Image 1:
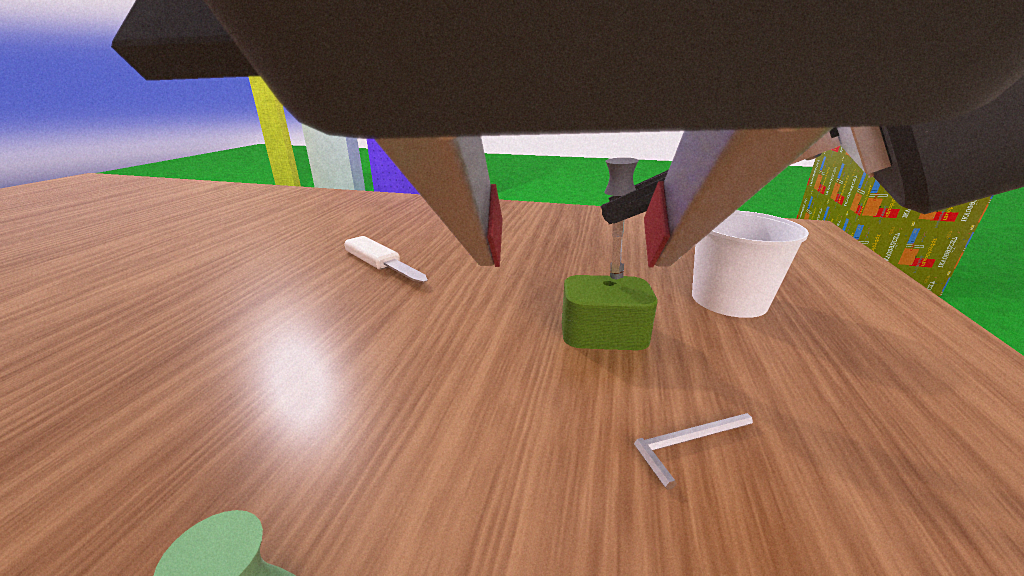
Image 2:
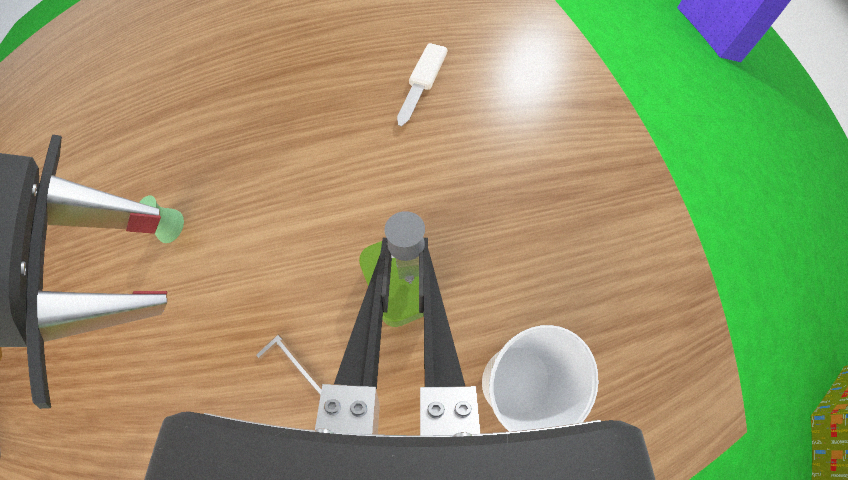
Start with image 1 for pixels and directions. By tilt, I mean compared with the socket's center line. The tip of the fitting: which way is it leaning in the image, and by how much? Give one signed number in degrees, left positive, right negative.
-4°
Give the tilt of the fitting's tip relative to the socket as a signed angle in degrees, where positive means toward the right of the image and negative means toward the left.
+4°
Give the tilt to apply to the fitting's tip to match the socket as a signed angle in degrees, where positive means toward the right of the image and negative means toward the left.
-4°
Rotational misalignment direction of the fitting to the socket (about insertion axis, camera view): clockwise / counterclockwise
clockwise
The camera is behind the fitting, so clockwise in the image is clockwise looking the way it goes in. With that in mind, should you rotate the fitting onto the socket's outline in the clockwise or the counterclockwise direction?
Rotate it in the counterclockwise direction.
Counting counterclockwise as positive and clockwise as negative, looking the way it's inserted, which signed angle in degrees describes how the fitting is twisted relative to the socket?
-14°
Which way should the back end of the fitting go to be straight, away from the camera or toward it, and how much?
Away from the camera, 2 degrees.
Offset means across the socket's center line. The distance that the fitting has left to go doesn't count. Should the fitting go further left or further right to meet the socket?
left
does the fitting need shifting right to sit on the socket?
no
